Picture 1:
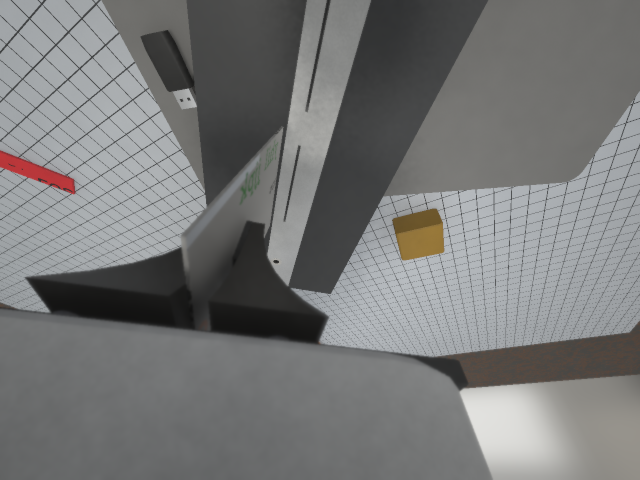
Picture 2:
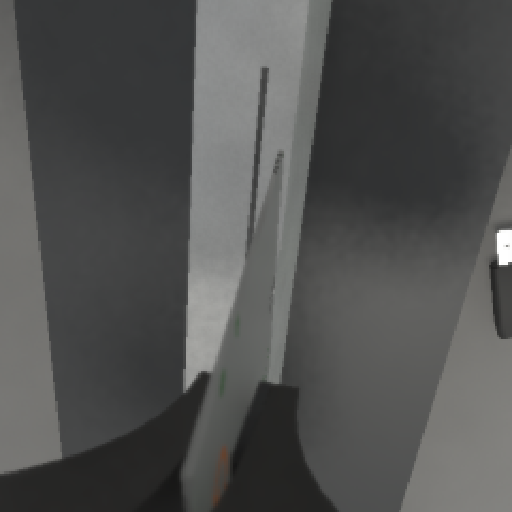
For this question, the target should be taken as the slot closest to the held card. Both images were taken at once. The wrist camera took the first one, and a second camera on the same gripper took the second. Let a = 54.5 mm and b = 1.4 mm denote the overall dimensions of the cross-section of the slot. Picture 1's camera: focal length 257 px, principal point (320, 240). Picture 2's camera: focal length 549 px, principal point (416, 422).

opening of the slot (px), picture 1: (290, 188)
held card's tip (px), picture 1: (275, 181)
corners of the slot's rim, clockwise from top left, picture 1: (297, 146), (300, 147), (285, 220), (283, 220)
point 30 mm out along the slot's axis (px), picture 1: (284, 224)
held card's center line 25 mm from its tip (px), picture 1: (261, 205)
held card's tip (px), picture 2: (273, 273)
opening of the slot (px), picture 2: (253, 199)
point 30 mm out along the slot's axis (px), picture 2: (218, 228)
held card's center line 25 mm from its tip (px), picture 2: (260, 333)
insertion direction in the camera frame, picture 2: [-0.03, -0.53, 0.85]
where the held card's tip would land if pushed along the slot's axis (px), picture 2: (283, 257)
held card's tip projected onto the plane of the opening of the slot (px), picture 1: (278, 167)
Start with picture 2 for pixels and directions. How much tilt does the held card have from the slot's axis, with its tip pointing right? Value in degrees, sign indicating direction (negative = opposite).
-3
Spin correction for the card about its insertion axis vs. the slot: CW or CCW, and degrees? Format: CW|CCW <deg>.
CW 2
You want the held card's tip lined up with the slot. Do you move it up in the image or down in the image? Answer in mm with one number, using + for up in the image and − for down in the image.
14
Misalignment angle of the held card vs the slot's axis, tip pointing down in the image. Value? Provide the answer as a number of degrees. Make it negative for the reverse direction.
-11
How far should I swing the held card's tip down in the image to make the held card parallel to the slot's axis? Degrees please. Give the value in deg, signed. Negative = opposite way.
11
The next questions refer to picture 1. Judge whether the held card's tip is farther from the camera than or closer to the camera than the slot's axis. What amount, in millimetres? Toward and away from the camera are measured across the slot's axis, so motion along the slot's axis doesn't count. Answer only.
12 mm closer
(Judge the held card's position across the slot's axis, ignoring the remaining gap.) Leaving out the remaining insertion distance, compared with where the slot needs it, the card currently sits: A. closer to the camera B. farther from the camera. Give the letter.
A
